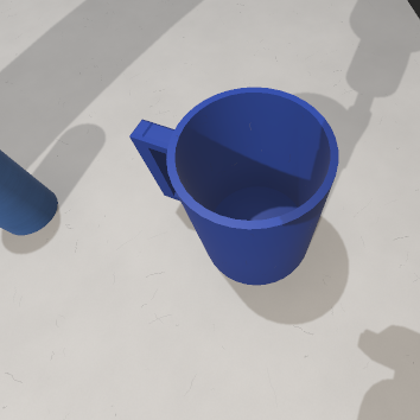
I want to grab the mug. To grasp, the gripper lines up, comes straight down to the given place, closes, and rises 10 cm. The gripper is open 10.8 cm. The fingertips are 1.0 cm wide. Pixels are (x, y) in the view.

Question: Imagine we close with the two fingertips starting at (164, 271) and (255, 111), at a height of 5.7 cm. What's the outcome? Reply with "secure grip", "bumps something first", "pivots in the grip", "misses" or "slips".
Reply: secure grip
